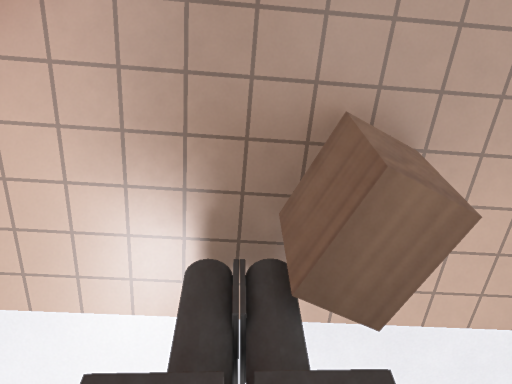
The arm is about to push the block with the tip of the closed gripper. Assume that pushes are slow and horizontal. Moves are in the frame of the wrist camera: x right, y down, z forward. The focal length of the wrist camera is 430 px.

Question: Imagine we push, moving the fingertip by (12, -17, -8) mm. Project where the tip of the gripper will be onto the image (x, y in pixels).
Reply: (290, 229)

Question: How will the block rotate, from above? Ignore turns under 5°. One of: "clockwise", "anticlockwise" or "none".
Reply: clockwise

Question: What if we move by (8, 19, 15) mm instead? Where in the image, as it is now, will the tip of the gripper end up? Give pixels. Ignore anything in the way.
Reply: (271, 349)
